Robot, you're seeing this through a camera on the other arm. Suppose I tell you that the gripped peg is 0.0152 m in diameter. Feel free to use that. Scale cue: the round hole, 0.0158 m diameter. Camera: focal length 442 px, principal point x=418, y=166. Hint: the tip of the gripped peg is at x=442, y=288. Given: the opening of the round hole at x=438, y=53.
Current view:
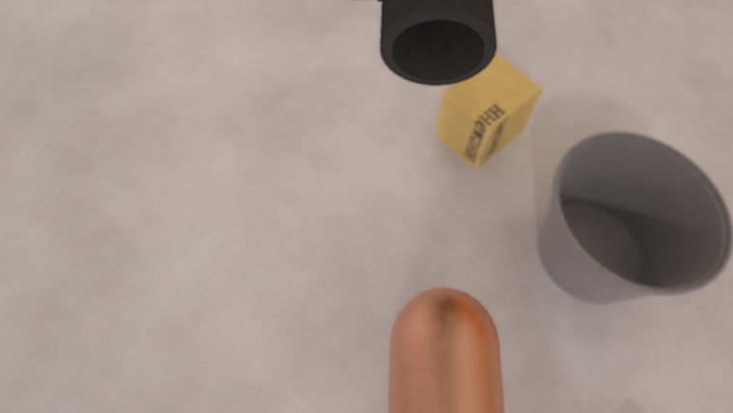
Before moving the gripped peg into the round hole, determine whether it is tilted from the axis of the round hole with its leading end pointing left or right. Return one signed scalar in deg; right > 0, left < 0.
0

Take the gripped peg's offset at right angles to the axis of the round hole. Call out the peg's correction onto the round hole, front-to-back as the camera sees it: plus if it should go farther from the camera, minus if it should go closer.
-5.8 mm
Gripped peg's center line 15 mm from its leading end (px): x=445, y=405
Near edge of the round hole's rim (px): x=437, y=19
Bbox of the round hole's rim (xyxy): [391, 19, 485, 80]
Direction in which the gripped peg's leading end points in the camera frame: [0.00, -0.91, 0.42]
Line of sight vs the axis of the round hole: 51°
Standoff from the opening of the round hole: 38.0 mm
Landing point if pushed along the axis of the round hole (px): x=437, y=74
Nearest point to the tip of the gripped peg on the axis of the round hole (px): x=444, y=281
